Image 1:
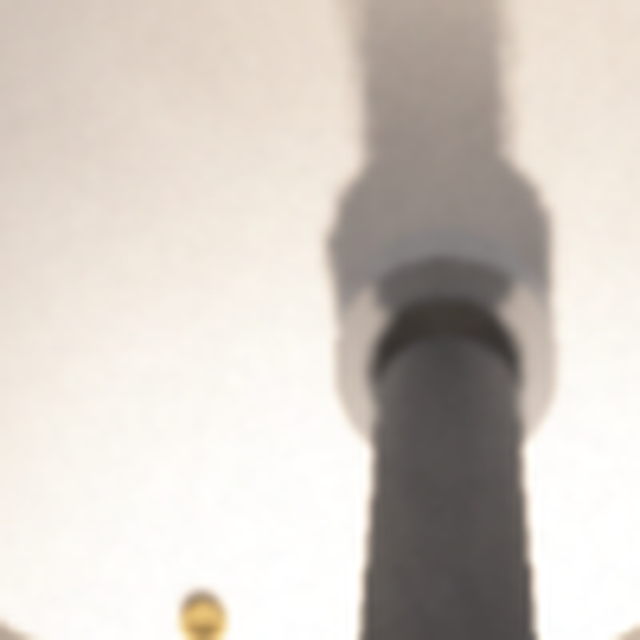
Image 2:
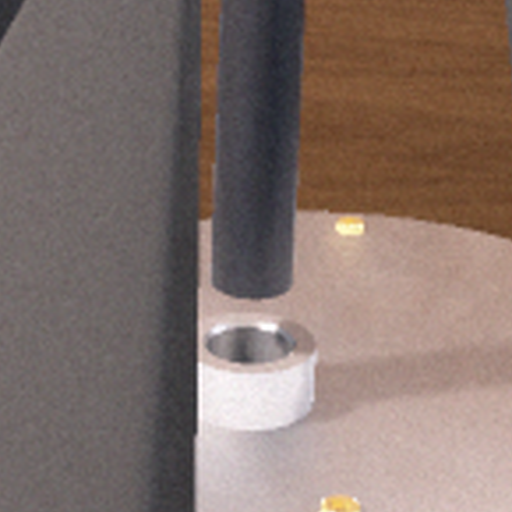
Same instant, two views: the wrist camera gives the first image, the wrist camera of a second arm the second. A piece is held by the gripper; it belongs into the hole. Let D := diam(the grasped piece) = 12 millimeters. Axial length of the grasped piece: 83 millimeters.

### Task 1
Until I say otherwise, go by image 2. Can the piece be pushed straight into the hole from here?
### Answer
Yes. It's lined up and straight, so push it straight in.
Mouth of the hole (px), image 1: [446, 371]
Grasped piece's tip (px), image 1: [448, 409]
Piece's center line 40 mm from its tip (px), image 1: [448, 611]
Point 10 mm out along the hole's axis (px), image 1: [445, 410]
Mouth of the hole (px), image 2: [249, 342]
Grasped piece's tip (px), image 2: [251, 281]
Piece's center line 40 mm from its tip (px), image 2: [262, 14]
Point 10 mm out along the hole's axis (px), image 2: [251, 278]
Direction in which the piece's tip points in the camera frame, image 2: [-0.04, 0.98, 0.20]
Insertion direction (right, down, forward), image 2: [-0.04, 0.98, 0.20]
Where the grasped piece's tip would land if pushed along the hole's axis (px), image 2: [249, 342]
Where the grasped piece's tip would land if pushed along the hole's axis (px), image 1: [448, 372]
